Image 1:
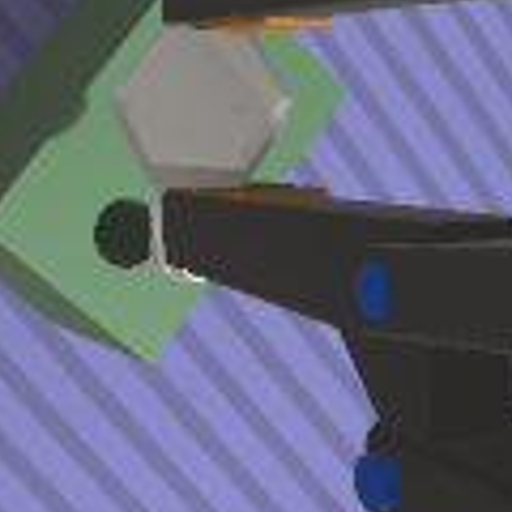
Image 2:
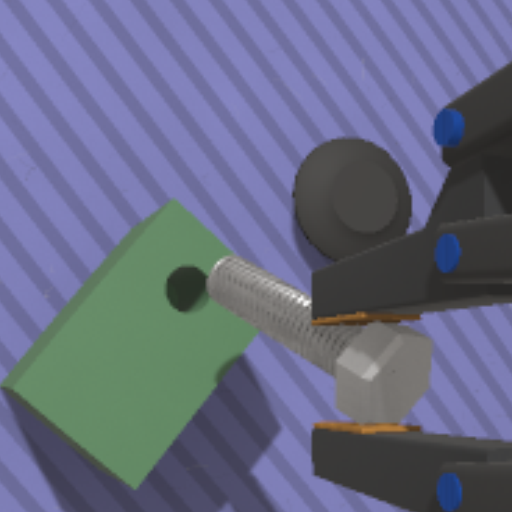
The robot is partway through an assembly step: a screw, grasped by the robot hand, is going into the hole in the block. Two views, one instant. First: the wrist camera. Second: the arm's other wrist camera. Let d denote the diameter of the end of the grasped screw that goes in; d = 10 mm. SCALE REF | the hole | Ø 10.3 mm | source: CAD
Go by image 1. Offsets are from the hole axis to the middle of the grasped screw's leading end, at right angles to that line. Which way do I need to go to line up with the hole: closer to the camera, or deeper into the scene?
Deeper into the scene.

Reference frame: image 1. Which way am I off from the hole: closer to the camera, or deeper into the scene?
Closer to the camera.

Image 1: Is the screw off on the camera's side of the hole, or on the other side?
the camera's side

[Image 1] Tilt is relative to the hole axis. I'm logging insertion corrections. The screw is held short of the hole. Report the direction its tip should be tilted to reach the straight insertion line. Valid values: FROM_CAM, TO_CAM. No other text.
TO_CAM

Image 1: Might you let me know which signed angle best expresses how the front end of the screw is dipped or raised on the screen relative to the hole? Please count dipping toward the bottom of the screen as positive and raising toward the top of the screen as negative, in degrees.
+20°

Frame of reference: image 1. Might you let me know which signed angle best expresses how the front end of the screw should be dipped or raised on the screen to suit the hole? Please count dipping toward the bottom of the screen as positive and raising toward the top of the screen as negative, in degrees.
-20°

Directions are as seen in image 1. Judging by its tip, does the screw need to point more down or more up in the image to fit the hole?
up
